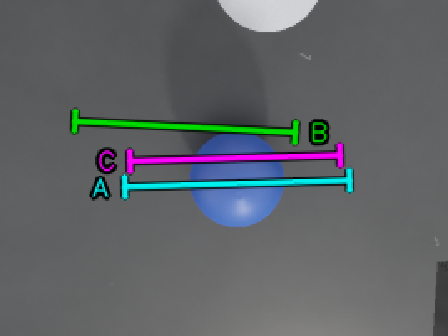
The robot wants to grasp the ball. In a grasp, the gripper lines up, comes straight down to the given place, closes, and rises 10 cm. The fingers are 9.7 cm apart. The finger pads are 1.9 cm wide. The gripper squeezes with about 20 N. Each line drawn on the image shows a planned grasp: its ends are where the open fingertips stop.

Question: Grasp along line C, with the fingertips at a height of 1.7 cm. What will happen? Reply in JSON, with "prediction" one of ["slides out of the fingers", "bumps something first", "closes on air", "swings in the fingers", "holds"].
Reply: {"prediction": "holds"}
